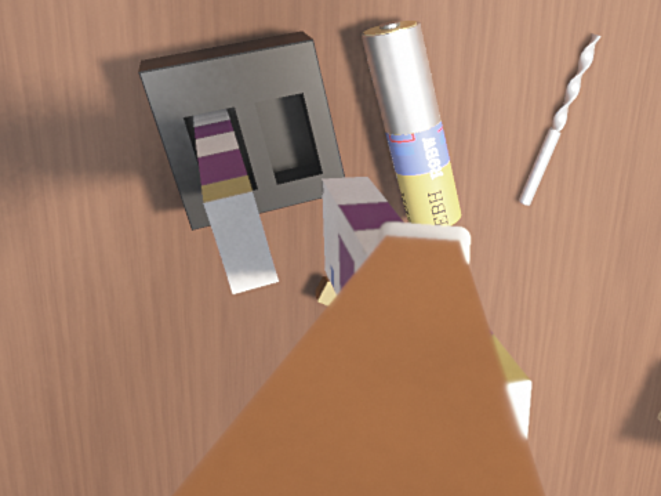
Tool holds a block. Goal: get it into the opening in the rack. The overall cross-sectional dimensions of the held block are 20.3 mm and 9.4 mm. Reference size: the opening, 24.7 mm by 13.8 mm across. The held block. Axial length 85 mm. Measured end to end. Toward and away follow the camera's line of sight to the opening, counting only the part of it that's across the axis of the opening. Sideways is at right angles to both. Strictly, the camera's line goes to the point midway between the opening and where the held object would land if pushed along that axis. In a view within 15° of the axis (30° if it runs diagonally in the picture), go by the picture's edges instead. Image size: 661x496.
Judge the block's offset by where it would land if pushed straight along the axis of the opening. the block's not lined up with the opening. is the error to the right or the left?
to the right
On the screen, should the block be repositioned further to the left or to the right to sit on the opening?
It should be repositioned further to the left.
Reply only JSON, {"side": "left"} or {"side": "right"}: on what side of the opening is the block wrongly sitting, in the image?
{"side": "right"}
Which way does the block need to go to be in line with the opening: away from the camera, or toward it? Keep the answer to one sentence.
It needs to go toward the camera.
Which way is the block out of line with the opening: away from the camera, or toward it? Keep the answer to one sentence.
It is out of line away from the camera.
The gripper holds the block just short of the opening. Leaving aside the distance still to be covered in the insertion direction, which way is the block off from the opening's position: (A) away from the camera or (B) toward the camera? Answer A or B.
A
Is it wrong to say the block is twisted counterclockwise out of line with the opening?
Yes
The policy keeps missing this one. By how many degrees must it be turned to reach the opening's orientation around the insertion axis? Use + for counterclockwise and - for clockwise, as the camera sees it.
11°
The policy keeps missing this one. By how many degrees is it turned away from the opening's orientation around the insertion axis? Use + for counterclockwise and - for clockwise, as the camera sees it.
-11°
